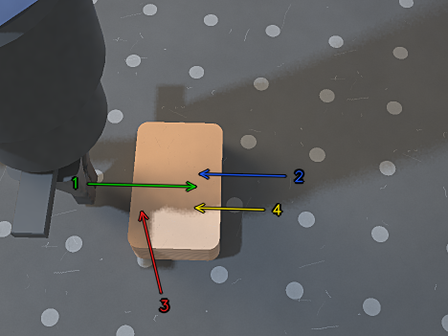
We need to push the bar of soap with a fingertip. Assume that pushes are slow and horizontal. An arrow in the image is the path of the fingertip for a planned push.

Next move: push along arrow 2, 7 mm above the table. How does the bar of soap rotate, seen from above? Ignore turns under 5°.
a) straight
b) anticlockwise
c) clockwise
b
